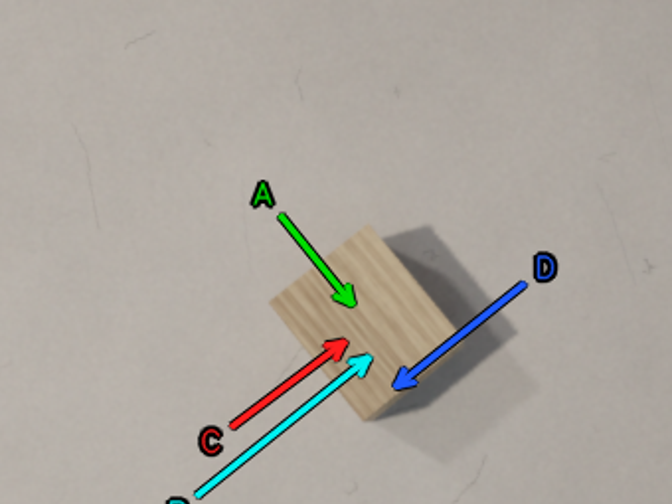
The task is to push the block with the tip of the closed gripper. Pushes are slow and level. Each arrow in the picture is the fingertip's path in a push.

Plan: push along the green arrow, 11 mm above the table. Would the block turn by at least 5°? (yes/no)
no
